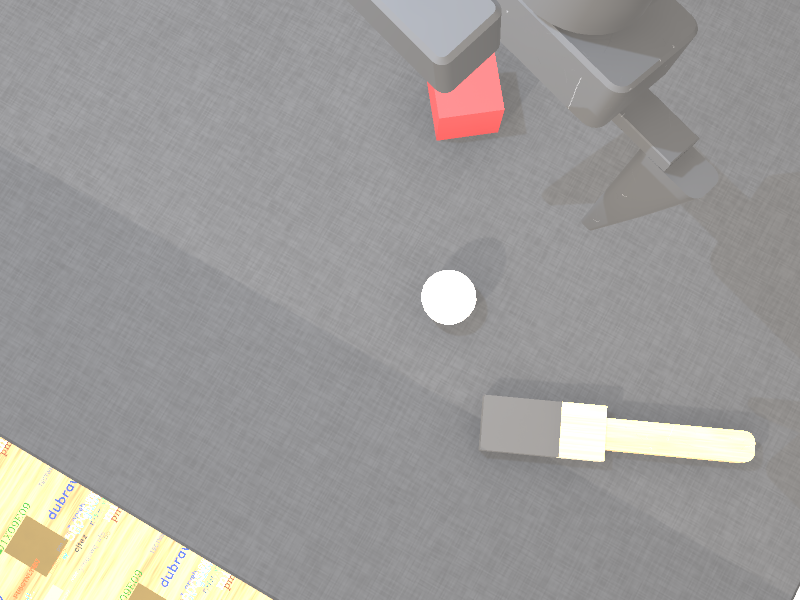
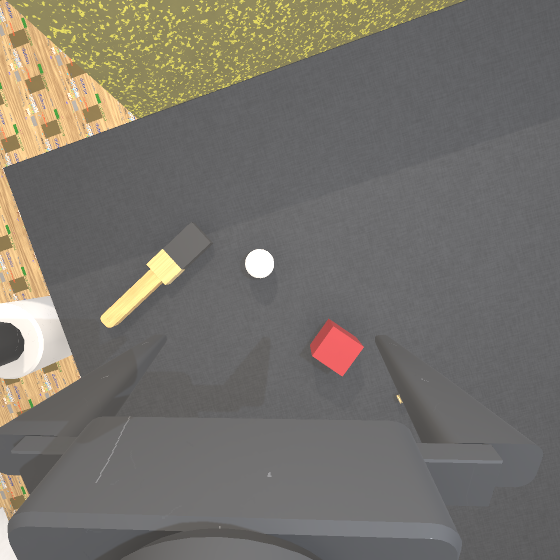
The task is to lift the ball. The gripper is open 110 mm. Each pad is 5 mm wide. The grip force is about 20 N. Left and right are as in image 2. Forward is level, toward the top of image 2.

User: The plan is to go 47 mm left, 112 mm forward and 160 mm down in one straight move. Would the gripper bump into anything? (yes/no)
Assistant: no
